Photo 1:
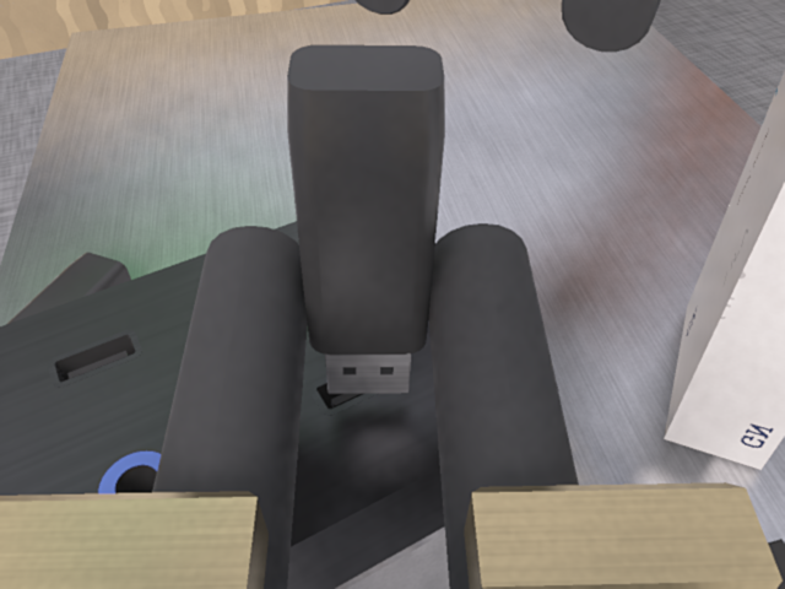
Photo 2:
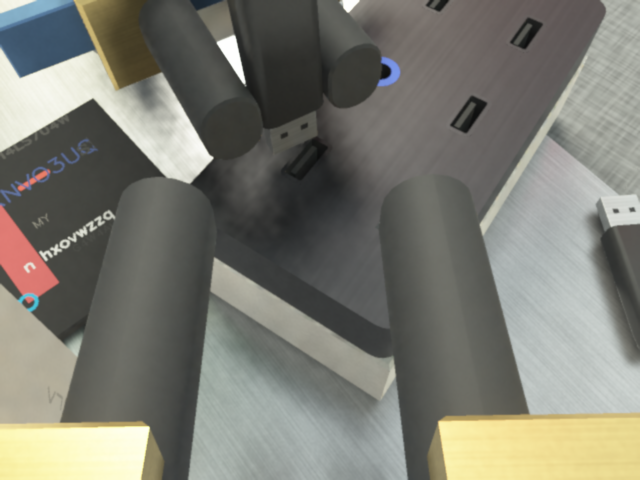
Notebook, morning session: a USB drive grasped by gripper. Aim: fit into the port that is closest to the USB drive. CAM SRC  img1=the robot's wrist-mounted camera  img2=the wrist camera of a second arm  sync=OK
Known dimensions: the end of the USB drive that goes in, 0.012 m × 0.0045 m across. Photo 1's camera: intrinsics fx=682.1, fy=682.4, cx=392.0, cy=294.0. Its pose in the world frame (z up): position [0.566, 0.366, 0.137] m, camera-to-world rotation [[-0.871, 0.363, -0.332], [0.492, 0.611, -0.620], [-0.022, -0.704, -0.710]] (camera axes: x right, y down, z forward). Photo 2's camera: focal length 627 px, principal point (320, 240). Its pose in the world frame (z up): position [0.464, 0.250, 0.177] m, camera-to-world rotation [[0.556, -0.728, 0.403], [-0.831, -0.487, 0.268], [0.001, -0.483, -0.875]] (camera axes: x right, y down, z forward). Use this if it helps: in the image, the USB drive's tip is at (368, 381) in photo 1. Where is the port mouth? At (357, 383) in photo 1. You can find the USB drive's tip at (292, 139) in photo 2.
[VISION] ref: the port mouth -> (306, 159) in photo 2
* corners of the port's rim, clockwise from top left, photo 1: (315, 388), (383, 357), (398, 378), (328, 410)
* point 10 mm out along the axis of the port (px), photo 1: (353, 342)
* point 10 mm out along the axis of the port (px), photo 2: (306, 134)
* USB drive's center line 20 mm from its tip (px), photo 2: (284, 81)
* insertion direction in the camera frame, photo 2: [0.00, 0.48, 0.88]
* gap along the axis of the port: 5.1 mm
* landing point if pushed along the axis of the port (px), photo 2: (292, 151)
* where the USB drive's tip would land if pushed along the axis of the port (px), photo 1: (369, 401)

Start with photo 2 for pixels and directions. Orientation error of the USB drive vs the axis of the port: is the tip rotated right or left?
right

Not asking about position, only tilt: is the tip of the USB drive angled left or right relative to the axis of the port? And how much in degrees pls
3° right

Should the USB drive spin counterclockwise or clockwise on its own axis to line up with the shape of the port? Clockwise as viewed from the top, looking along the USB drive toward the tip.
counterclockwise

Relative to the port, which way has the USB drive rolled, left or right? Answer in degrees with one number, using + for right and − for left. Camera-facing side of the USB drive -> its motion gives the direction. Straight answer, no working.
-28

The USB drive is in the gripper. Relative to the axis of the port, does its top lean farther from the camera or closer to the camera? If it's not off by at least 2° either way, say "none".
none

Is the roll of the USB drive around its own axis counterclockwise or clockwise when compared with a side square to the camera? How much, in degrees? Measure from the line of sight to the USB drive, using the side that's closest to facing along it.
21° counterclockwise

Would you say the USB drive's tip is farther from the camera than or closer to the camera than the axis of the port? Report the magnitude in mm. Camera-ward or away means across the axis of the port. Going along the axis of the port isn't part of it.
2.5 mm farther

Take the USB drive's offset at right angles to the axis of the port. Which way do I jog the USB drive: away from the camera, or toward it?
toward

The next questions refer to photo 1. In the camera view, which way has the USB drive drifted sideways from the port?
To the right

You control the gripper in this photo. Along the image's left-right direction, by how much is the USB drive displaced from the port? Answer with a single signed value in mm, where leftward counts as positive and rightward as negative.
-1.7 mm

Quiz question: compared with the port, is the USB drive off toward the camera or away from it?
Toward it

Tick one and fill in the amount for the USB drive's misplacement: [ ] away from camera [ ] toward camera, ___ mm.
Toward camera, 3.8 mm

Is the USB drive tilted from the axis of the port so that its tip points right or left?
left

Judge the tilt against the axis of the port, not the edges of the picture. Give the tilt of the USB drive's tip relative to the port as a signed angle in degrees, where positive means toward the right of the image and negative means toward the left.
-2°
